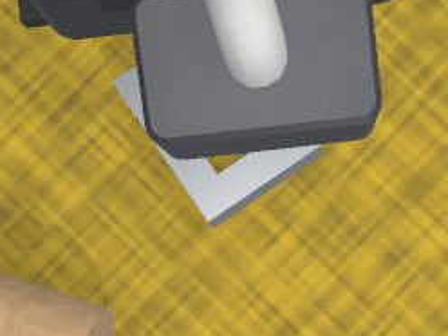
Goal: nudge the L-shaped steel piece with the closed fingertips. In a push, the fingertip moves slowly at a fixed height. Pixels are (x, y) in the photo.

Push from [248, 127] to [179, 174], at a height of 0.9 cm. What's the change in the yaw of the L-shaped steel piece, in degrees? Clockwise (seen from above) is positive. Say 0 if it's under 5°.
0

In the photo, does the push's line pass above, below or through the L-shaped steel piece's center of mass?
Through it

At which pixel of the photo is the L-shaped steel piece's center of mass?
[212, 153]

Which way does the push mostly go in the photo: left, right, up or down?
left
